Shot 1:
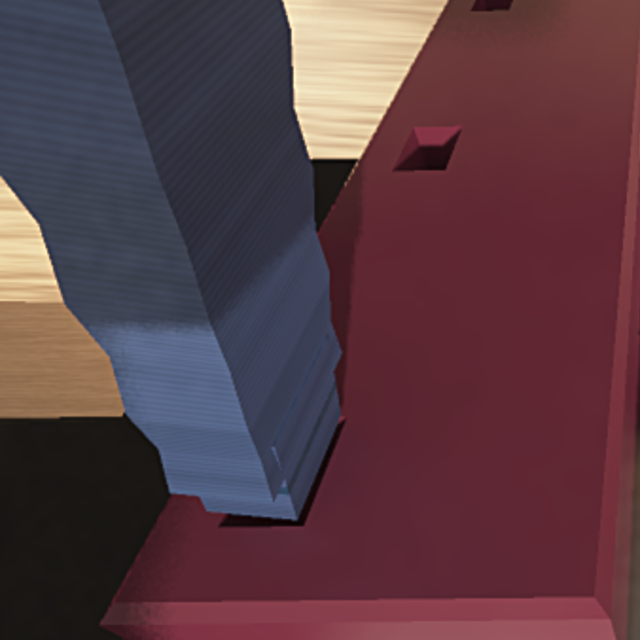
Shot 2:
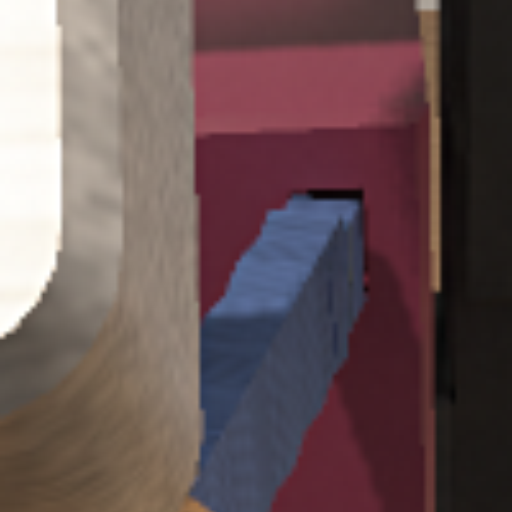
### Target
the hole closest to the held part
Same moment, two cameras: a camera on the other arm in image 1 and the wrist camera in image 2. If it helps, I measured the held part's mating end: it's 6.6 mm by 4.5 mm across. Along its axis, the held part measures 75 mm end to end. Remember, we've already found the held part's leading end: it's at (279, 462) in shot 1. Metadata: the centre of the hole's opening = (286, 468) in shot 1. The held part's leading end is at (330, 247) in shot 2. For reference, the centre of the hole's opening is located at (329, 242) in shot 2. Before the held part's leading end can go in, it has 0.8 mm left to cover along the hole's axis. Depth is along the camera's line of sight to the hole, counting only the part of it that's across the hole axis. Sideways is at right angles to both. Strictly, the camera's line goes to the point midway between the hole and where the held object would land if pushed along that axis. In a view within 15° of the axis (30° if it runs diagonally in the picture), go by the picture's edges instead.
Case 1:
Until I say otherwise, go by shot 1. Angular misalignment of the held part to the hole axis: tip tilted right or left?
left

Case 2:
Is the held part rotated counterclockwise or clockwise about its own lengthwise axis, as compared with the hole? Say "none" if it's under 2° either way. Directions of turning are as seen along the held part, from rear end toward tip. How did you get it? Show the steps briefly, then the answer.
Across its tip, its midline runs from (237, 458) to (321, 467)
Matched to the hole, that would run from (237, 458) to (321, 467)
So it's rolled about 0°
Answer: none
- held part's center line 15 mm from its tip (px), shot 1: (224, 285)
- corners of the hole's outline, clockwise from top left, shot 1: (271, 417), (347, 416), (303, 526), (217, 527)
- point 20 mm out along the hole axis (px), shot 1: (57, 209)
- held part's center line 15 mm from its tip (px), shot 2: (266, 364)
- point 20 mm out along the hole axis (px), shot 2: (330, 395)
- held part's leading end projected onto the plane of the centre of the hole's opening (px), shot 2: (330, 242)
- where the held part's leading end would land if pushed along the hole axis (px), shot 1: (285, 469)

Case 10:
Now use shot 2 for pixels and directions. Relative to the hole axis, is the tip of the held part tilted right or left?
right

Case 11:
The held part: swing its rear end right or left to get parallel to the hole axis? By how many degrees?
15° right

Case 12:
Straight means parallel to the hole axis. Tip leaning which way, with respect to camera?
Toward the camera.

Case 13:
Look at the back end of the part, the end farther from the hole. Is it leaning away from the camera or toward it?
Away
